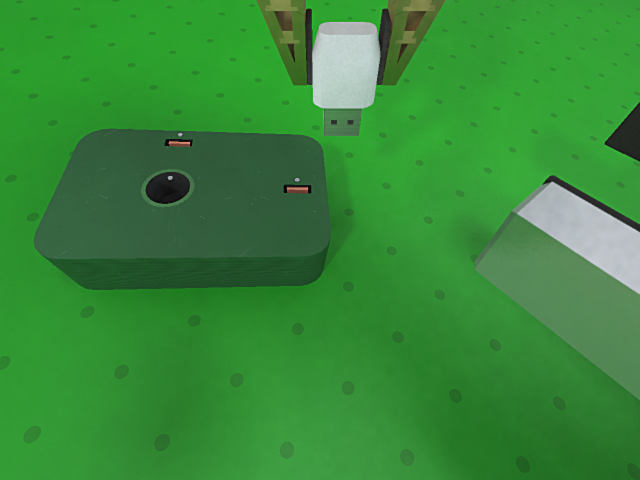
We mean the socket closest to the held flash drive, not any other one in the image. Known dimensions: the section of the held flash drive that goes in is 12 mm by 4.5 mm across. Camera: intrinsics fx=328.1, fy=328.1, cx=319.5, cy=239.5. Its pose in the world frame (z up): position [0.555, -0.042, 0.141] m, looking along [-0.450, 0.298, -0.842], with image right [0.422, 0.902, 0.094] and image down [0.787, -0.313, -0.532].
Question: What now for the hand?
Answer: Swing the held flash drive's top 5 degrees right, pivoting on its tip. Turn it 4 degrees counterclockwise, as seen from its top. Shift the held flash drive 14.2 mm left and 5.6 mm farther from the camera. Then push it straight in.
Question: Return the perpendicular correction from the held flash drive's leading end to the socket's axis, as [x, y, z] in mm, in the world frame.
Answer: [-11.9, -9.6, 0.0]
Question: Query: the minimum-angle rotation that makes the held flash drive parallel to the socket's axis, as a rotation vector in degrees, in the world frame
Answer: [-4, 3, 0]
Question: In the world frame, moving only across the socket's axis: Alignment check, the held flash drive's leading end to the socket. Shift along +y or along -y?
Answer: -y
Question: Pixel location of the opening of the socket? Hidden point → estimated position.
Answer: x=297, y=188
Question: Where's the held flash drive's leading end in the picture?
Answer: x=341, y=132
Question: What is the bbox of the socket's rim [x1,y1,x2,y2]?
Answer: [283, 184, 311, 193]
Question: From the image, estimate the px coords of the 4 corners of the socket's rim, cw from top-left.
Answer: x=283, y=184, x=311, y=184, x=311, y=193, x=283, y=193
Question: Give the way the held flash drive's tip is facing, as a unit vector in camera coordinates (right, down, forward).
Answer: [0.00, 0.55, 0.83]
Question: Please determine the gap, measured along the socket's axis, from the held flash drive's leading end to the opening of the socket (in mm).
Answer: 38.3 mm
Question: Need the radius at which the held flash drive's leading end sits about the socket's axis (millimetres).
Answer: 15.3 mm
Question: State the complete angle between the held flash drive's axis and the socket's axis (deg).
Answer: 6 degrees
